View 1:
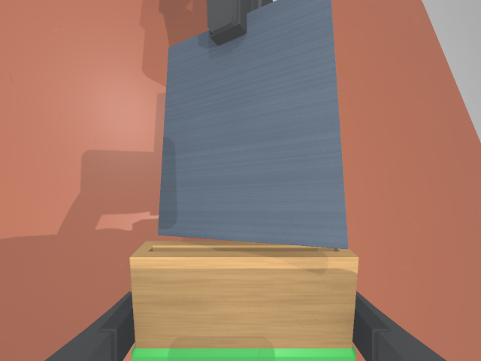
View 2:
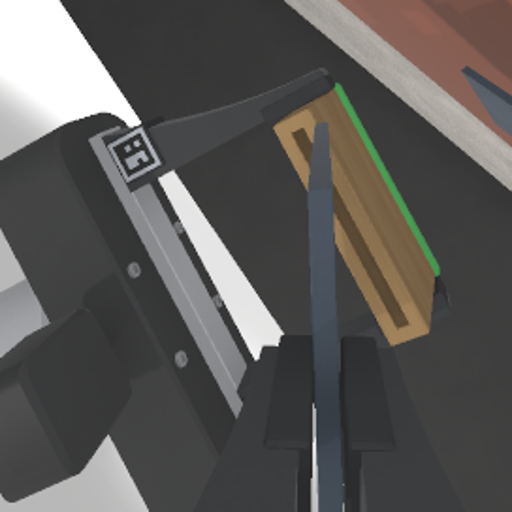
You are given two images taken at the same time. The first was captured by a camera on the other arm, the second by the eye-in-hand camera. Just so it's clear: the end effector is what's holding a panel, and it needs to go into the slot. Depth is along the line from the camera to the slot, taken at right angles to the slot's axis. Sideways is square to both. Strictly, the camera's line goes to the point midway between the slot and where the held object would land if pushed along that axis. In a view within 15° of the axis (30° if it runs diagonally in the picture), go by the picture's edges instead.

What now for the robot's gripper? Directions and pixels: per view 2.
Tilt the panel's tail end 10° left and 13° farther from the camera, pivoting on its leading end. Roll it 27° counterclockwise, as seen from its tail end. Shift the panel 0.6 cm right and 0.3 cm closer to the camera. Then guide it straight in.
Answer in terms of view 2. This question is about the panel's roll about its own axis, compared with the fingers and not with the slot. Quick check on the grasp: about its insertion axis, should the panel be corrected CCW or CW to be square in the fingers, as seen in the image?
CW
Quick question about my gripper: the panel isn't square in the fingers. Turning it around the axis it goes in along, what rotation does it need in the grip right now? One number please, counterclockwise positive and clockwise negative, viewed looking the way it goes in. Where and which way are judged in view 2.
-3°
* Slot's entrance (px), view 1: (243, 248)
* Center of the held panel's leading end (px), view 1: (235, 240)
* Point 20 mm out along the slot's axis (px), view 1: (243, 194)
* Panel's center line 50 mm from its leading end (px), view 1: (236, 99)
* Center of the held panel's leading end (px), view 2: (325, 235)
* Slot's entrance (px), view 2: (350, 228)
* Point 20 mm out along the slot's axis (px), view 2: (335, 260)
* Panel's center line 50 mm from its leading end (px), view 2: (326, 314)
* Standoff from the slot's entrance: 0.6 cm
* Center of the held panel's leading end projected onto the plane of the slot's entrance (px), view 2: (329, 227)
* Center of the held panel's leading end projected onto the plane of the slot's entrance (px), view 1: (235, 256)
